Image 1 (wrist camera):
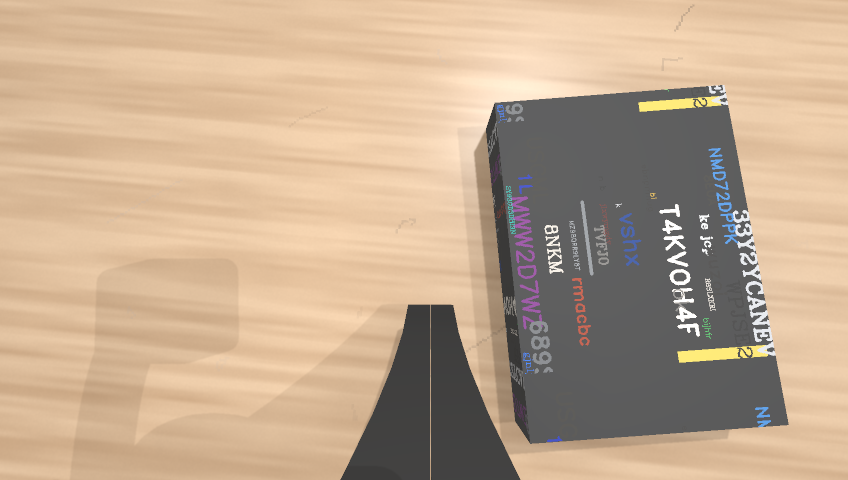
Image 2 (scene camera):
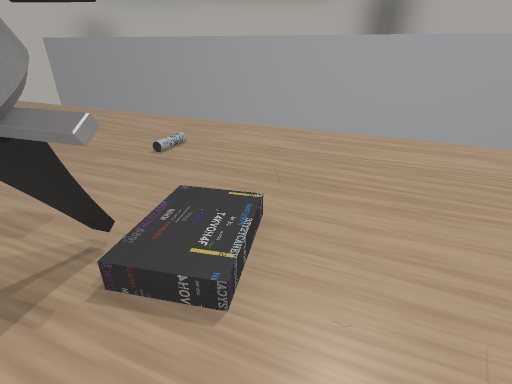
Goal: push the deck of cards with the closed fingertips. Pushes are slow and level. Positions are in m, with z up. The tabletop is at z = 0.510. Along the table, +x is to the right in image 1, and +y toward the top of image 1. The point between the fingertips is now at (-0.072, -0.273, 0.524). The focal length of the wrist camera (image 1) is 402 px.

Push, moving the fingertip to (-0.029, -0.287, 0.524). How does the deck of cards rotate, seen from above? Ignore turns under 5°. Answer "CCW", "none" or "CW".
CCW
